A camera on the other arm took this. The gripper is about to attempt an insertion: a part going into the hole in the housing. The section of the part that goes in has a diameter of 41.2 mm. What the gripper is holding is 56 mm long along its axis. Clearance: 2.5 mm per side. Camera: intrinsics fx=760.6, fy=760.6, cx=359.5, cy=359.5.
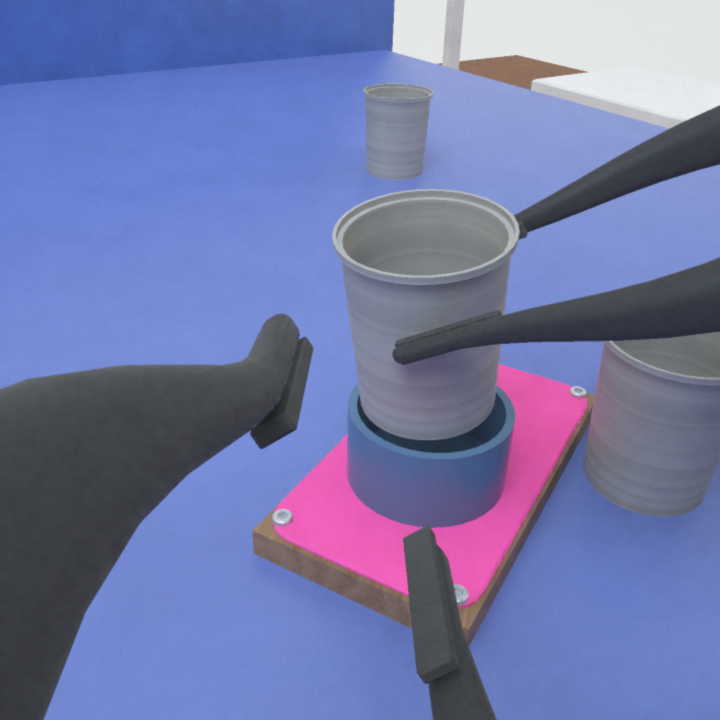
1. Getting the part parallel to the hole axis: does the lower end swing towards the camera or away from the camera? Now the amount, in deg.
towards, 6 degrees

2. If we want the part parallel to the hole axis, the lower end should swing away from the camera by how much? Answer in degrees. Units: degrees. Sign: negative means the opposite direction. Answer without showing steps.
-6

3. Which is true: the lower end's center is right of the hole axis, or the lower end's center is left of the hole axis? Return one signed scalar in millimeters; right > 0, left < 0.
-1.6

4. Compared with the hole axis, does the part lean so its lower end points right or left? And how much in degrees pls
right, 4 degrees

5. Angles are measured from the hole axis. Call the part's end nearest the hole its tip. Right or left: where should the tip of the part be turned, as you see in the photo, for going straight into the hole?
left

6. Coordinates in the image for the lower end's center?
(427, 393)

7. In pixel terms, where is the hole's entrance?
(431, 406)

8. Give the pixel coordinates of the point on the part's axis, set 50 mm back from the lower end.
(425, 250)

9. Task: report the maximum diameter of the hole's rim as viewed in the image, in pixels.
149 px

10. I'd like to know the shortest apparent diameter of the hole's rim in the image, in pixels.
85 px

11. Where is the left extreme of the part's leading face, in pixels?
(360, 391)

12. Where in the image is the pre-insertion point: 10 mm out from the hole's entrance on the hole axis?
(433, 379)

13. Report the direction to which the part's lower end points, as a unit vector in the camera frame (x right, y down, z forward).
[0.06, 0.79, 0.61]

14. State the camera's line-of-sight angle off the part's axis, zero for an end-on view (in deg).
50 degrees

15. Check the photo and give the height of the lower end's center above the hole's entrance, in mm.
4.2 mm

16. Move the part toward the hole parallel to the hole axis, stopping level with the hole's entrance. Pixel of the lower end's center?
(426, 405)

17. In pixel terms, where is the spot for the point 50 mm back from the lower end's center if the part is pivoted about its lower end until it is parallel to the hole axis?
(440, 242)
